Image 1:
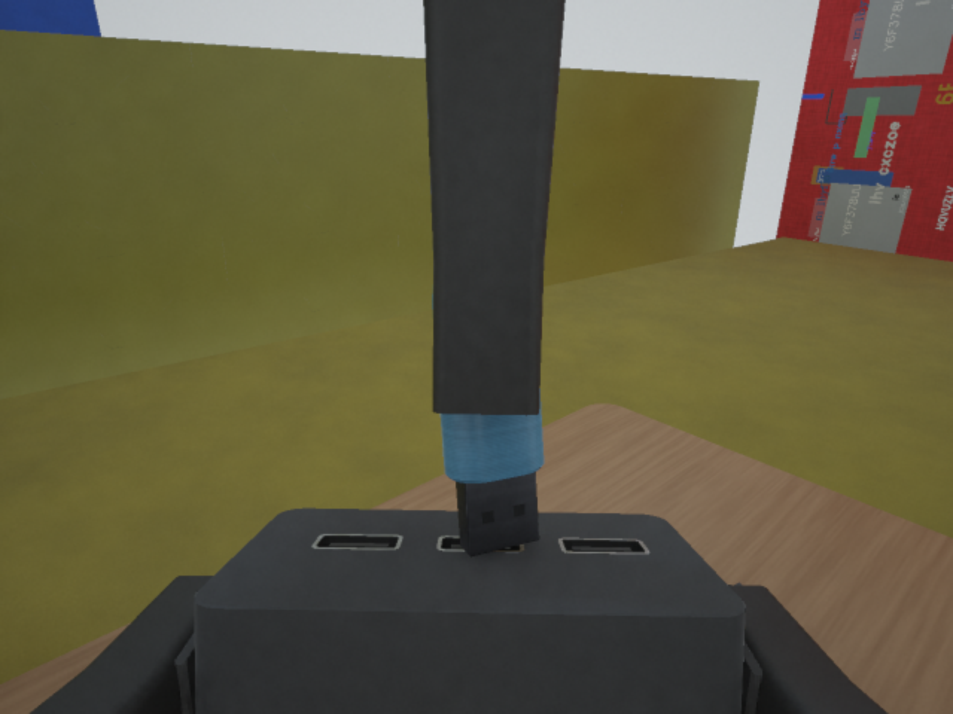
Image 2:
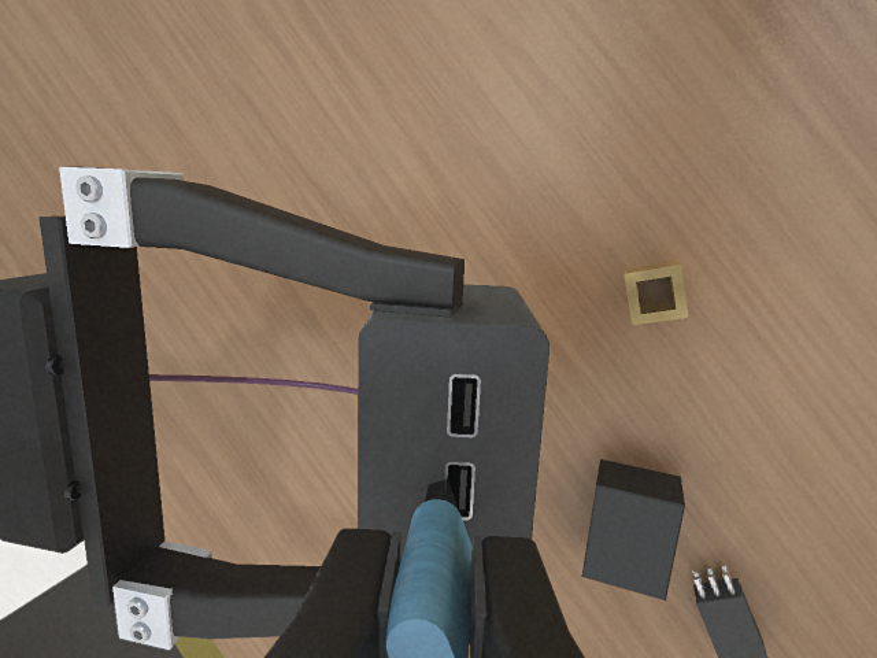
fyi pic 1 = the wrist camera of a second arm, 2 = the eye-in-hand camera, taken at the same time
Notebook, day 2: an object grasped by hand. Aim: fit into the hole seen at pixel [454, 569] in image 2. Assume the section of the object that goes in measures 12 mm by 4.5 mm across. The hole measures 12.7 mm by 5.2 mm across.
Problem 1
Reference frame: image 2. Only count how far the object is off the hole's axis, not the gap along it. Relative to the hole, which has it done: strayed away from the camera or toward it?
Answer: toward
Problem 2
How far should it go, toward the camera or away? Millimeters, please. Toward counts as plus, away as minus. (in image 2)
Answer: -16.9 mm
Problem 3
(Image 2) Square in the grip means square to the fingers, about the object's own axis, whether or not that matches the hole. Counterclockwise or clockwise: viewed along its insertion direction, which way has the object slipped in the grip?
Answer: It has slipped counterclockwise in the grip.
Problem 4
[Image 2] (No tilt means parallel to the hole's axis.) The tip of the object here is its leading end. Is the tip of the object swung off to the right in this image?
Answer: Yes.
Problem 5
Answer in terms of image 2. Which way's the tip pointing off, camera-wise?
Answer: Away from the camera.
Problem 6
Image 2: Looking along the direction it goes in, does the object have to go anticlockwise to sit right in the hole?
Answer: No
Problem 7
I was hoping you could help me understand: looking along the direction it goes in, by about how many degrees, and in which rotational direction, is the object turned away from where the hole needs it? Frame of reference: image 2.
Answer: 22° counterclockwise
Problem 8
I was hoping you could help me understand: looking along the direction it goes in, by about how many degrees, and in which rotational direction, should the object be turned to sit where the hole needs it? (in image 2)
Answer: 22° clockwise
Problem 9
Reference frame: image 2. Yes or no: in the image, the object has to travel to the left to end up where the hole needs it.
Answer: No
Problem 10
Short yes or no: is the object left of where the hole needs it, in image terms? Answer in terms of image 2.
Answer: Yes
